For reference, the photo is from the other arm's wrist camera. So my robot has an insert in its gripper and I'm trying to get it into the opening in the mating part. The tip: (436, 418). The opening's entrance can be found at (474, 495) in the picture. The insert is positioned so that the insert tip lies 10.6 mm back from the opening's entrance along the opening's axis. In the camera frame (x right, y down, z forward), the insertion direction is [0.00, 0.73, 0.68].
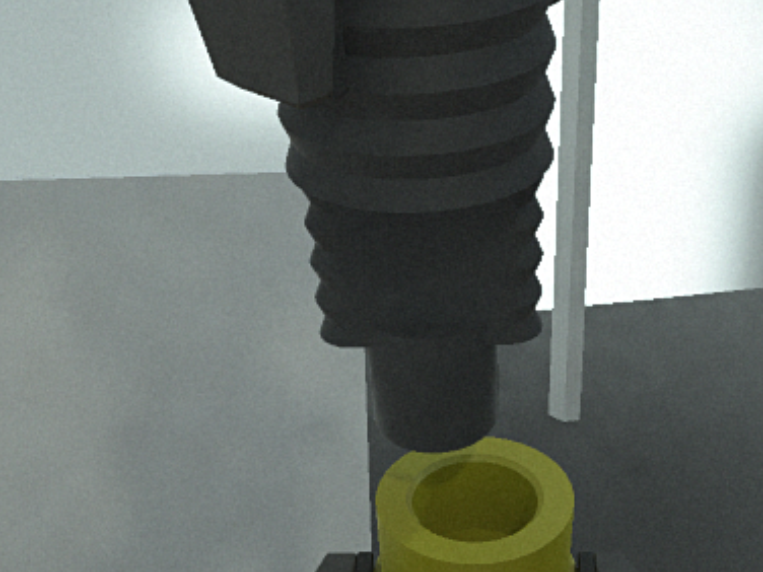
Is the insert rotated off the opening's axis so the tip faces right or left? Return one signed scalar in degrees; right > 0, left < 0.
+1.4

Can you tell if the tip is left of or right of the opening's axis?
left

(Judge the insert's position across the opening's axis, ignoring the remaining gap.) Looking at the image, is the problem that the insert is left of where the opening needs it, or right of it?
It's left of it.

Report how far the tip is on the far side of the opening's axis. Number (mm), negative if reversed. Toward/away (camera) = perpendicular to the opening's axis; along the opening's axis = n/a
+3.6
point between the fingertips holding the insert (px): (411, 42)
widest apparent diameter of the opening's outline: 126 px
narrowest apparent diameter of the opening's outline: 81 px
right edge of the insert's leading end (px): (495, 416)
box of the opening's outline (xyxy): [411, 457, 537, 538]
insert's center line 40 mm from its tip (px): (417, 111)
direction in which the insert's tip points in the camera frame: [0.03, 0.74, 0.67]
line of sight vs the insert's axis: 55.4 deg
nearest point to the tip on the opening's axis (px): (474, 433)
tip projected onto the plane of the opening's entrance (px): (439, 480)
